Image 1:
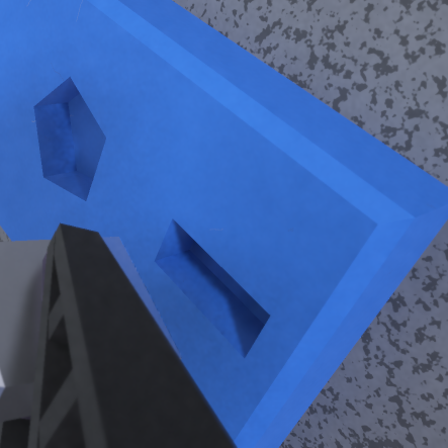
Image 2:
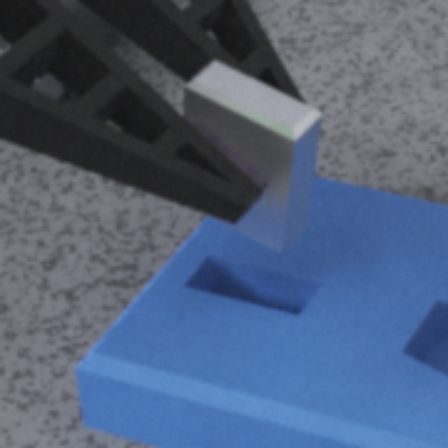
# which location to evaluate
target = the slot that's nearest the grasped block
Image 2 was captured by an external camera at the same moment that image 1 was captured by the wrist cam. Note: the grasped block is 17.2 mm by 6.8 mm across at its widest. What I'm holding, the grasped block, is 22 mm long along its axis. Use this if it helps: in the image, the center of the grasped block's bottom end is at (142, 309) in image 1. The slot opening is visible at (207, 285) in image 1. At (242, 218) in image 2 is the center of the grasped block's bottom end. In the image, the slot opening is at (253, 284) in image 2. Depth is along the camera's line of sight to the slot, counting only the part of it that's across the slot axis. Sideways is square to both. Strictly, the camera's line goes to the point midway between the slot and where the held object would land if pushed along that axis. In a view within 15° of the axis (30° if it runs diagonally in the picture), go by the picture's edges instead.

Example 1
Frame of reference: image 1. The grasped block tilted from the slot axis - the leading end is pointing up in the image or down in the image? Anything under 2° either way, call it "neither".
Down
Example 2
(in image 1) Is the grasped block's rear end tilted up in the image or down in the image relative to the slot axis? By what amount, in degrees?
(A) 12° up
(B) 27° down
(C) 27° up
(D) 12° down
A
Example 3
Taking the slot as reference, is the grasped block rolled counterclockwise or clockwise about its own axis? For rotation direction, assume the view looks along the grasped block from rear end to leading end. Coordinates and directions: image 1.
Clockwise
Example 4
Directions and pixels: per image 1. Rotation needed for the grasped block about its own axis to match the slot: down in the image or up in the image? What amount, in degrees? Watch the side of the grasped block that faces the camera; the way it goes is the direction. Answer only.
Up, 7°
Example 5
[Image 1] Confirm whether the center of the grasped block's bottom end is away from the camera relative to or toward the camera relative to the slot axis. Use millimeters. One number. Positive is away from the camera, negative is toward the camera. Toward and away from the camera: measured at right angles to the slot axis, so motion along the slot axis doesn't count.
-0.9
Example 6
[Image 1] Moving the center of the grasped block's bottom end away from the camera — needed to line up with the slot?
Yes
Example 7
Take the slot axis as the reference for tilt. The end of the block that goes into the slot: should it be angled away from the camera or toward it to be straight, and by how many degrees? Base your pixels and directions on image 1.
Away from the camera, 2°
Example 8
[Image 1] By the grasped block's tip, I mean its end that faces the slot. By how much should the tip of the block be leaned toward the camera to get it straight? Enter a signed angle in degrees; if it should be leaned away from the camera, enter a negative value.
-2°
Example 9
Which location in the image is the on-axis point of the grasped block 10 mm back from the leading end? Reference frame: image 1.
(68, 318)
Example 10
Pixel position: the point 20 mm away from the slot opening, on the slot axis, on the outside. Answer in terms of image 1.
(85, 333)
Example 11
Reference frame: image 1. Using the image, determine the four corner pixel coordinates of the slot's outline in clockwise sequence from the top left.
(172, 218), (270, 315), (244, 358), (154, 261)
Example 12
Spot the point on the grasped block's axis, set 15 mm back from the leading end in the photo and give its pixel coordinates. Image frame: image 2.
(250, 135)
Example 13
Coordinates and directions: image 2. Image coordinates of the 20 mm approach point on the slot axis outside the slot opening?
(243, 166)
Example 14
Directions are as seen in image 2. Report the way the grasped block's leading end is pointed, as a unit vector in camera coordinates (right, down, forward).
[-0.10, 0.63, 0.77]
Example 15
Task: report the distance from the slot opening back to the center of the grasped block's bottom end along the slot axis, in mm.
12.0 mm
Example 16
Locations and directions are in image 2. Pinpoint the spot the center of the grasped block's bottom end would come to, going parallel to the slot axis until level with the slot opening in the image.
(248, 287)
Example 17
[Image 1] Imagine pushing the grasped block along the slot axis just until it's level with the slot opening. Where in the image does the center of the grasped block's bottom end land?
(211, 283)
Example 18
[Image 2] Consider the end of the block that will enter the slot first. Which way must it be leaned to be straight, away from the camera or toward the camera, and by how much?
Toward the camera, 9°
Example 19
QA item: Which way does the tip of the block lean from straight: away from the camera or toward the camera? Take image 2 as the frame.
The tip leans 9° away from the camera.
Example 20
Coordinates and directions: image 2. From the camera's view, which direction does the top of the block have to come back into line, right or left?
Left
